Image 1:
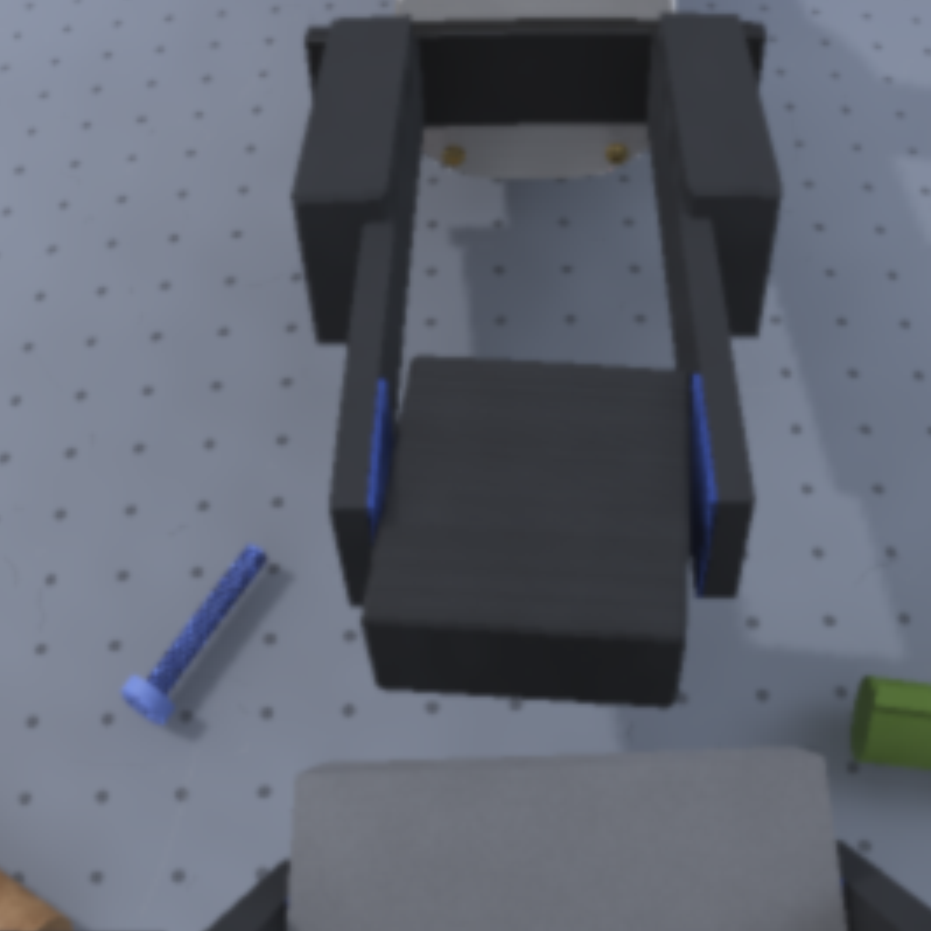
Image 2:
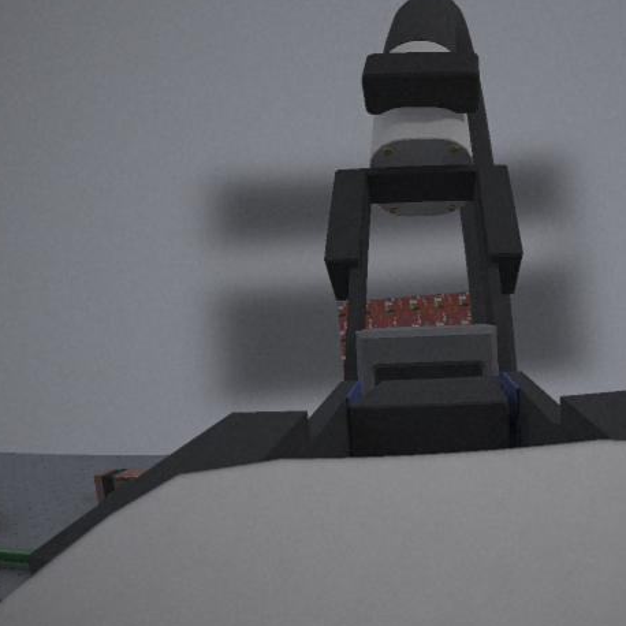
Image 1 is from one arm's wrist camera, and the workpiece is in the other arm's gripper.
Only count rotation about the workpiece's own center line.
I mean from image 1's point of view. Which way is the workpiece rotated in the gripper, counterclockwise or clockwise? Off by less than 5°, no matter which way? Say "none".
none

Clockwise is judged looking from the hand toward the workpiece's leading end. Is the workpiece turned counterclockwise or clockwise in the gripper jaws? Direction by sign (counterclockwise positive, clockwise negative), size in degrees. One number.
0

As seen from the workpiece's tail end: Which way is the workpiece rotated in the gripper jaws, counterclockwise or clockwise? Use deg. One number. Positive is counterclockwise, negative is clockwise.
0
